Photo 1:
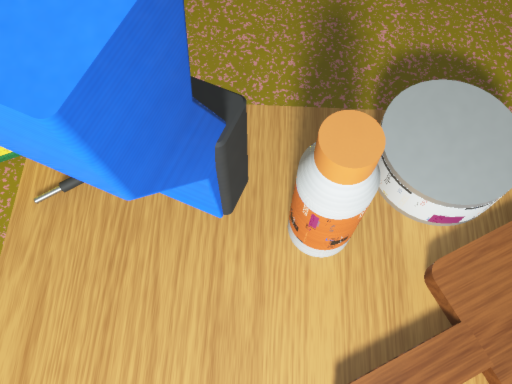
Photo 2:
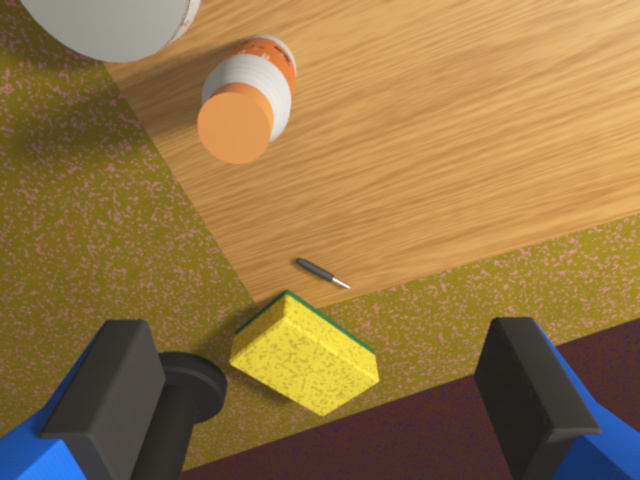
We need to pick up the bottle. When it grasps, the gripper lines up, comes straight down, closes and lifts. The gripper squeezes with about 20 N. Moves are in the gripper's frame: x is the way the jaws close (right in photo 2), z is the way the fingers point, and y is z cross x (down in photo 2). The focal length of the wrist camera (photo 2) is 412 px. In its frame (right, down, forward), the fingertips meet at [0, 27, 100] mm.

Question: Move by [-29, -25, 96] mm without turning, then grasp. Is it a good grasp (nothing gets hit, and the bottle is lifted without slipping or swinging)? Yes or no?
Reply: Yes
